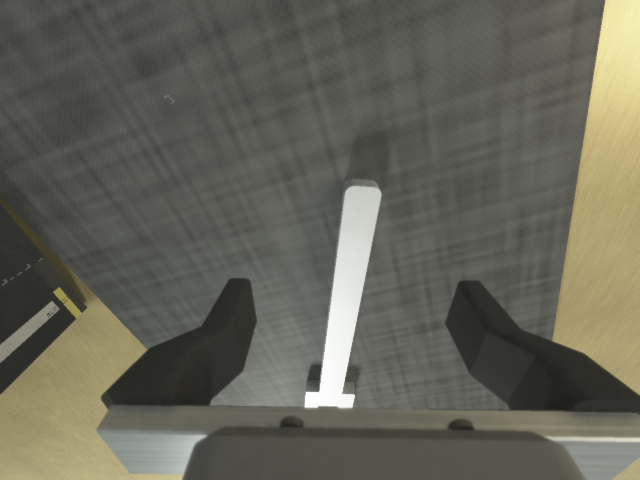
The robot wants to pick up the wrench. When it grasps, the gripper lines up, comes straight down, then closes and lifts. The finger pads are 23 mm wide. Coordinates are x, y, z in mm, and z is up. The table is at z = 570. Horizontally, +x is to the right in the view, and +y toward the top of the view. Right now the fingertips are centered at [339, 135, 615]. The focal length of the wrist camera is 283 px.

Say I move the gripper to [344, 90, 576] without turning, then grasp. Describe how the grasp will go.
It's held firmly, and lifts cleanly.

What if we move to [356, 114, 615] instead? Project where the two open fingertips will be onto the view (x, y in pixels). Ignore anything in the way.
[301, 341] and [480, 343]

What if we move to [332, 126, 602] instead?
[246, 297] and [417, 298]
